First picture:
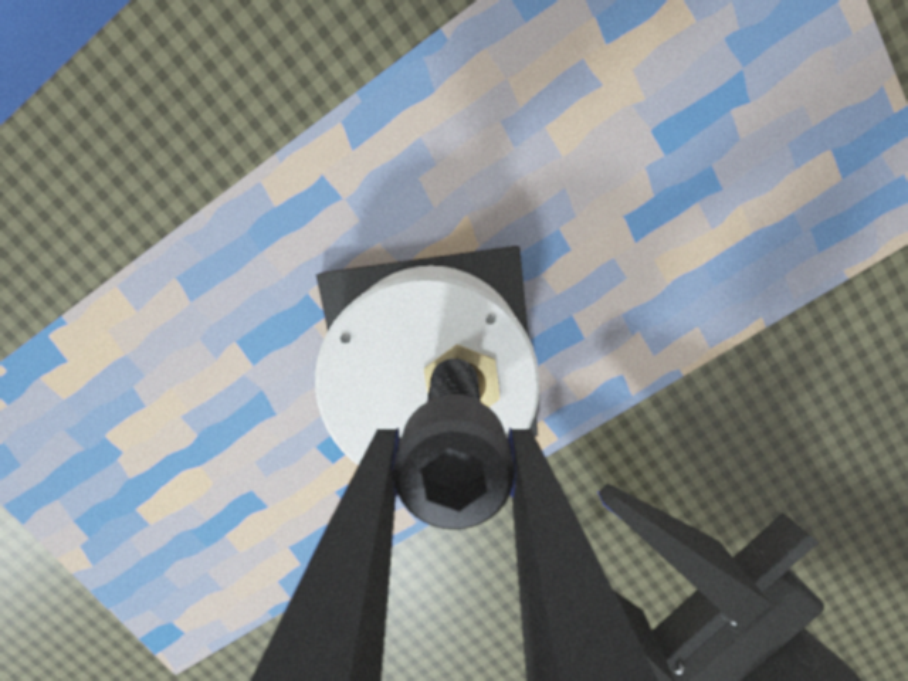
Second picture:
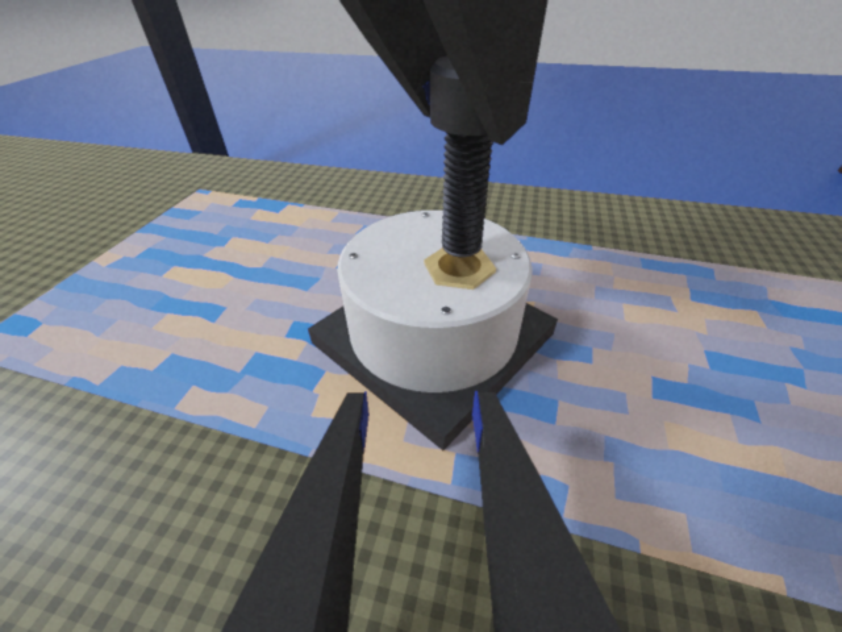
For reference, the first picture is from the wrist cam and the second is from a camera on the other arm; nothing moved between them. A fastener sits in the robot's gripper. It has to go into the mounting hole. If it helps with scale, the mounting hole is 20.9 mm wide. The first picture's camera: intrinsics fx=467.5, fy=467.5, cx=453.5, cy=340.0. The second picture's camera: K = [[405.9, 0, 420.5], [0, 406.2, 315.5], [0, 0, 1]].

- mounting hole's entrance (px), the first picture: [461, 385]
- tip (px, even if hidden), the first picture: [453, 380]
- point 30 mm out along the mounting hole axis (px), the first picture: [463, 412]
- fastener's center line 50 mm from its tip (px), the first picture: [453, 433]
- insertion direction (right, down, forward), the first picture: [0.00, -0.24, 0.97]
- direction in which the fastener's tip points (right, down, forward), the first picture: [0.00, -0.24, 0.97]
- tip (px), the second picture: [461, 246]
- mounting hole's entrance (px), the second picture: [459, 263]
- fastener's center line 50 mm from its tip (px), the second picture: [468, 140]
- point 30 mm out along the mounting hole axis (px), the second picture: [463, 207]
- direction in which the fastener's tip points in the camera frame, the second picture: [0.01, 0.73, 0.69]
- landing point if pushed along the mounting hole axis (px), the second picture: [460, 257]
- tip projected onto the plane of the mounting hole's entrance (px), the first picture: [453, 375]
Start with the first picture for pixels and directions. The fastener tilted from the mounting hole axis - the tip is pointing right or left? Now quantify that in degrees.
0°
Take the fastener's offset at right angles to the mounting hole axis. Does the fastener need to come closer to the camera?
No.
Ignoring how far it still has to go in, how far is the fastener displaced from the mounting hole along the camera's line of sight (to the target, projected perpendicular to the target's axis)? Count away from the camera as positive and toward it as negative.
-4.4 mm
